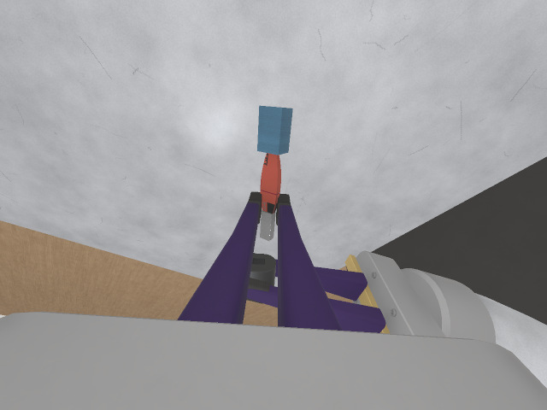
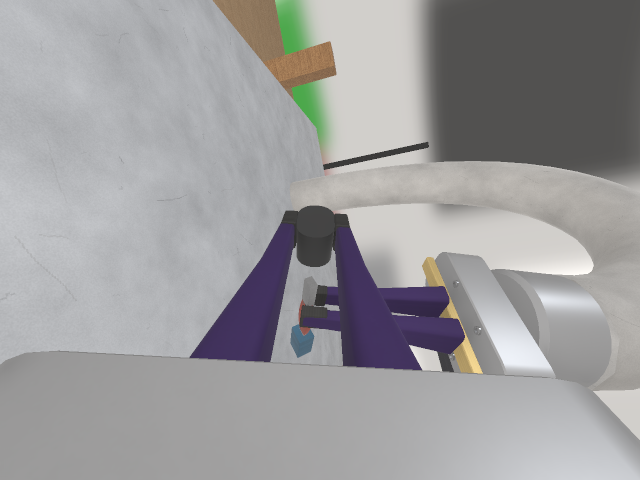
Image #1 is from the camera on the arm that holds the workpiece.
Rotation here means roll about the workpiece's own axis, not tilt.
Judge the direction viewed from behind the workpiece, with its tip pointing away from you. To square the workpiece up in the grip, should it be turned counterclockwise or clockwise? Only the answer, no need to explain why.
counterclockwise
